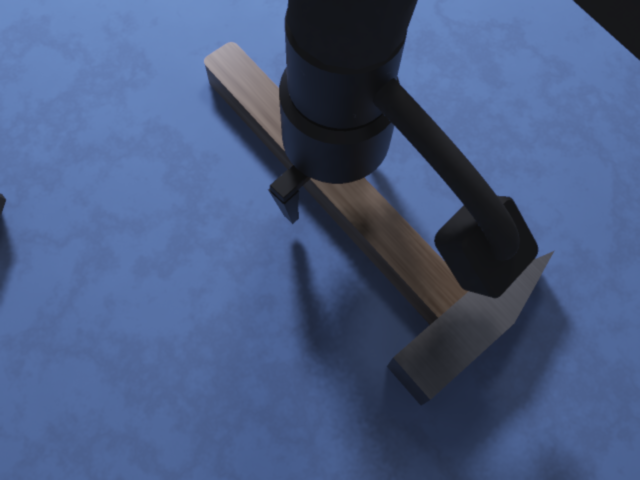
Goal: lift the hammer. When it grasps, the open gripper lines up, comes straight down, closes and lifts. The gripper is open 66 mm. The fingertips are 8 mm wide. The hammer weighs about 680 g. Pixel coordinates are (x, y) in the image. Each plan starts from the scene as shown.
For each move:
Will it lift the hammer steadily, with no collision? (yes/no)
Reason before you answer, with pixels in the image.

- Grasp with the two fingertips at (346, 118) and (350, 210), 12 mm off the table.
Way in: a finger hits the hammer at (345, 205).
Answer: no

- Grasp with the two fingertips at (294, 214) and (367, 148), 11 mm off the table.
Way in: clear.
The fingers overlap it by 11 mm from their tips.
Width at the pads: 26 mm
Once gripped, the pads press on it about 5° from head-on.
Weight: about 680 g
Center of mass: (447, 310), 107 mm horizontally from the middle of where it's gripped
That's more twist than the pads can resist.
Answer: no
